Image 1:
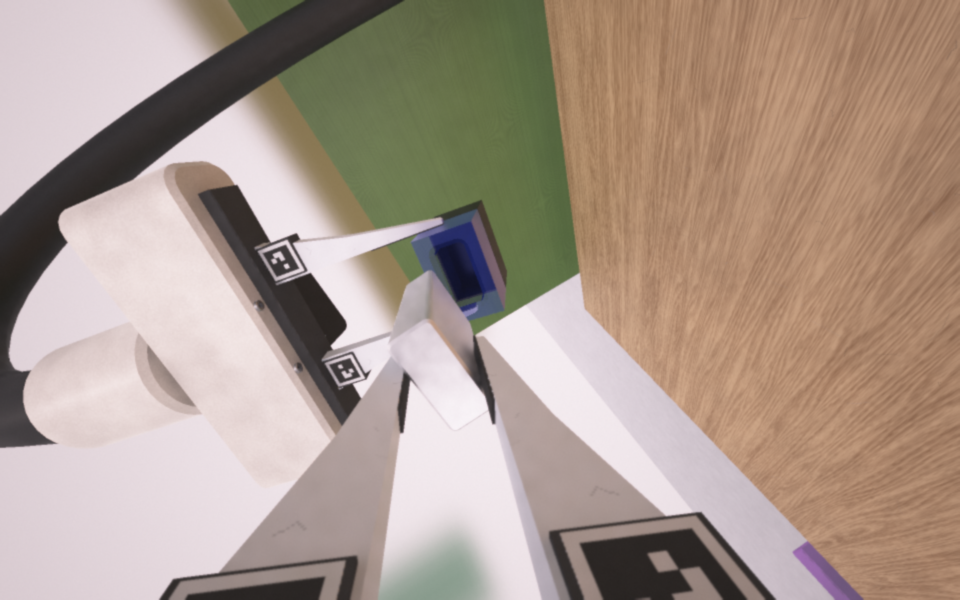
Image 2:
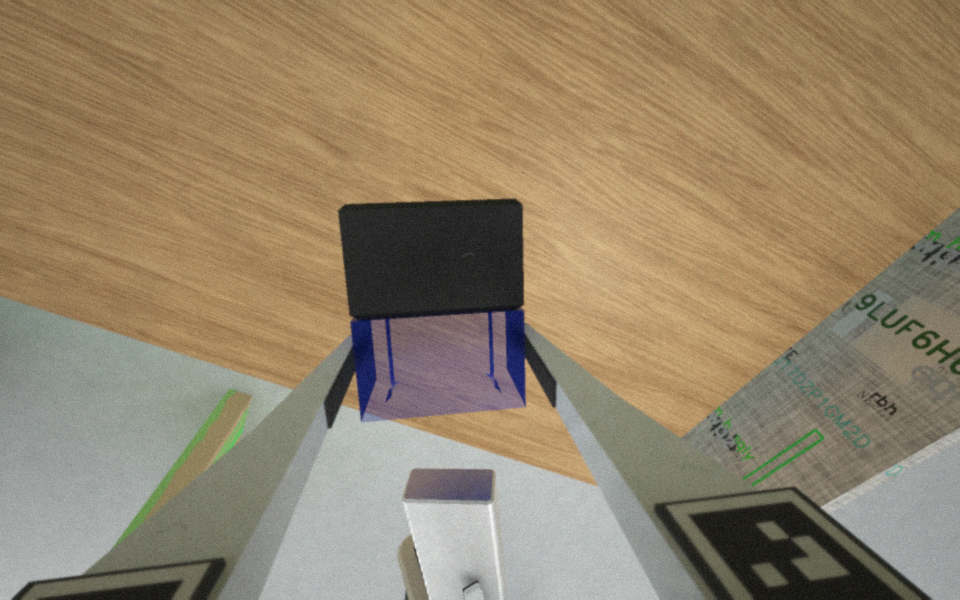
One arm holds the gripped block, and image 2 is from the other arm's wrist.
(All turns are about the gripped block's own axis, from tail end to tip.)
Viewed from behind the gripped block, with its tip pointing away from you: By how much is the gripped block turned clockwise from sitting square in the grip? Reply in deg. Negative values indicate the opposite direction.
-31
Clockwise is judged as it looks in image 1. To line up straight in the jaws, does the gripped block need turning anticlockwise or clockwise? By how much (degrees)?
31° clockwise
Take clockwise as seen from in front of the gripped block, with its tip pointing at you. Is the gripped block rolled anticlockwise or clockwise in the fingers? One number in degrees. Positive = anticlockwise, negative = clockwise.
-31
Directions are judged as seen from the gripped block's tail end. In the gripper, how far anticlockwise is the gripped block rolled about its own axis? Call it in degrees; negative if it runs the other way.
31
